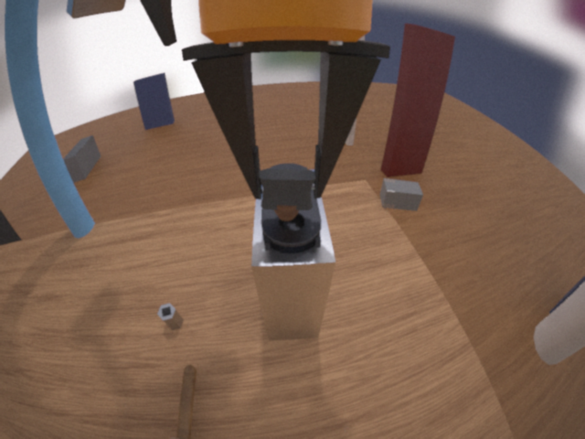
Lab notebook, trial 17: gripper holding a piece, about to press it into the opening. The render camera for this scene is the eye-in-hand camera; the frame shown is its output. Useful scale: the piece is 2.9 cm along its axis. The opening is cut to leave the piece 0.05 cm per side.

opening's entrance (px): (291, 220)
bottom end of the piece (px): (286, 215)
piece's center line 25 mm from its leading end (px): (287, 180)
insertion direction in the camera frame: [0.00, 0.73, 0.69]
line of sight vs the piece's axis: 47.7 degrees
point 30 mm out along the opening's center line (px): (291, 179)
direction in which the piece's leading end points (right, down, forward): [-0.03, 0.73, 0.68]
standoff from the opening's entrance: 2.3 mm
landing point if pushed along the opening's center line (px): (286, 218)
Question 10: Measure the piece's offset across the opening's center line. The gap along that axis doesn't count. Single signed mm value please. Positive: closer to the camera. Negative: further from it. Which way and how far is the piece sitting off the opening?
-2.6
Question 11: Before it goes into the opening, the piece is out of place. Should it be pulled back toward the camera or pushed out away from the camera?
Pulled back
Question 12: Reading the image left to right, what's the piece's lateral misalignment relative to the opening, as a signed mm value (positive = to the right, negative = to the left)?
-3.2 mm
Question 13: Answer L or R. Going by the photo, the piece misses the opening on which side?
L
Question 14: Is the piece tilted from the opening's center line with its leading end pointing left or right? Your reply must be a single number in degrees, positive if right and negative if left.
-2.0
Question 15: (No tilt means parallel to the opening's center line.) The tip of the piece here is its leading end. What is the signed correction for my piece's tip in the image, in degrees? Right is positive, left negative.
2.0°
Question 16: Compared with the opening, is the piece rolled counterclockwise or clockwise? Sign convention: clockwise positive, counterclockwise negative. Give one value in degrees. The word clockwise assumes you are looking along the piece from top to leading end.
2.9
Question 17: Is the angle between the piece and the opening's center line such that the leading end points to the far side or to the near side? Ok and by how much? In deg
near side, 0.1 degrees
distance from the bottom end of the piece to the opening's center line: 4.1 mm
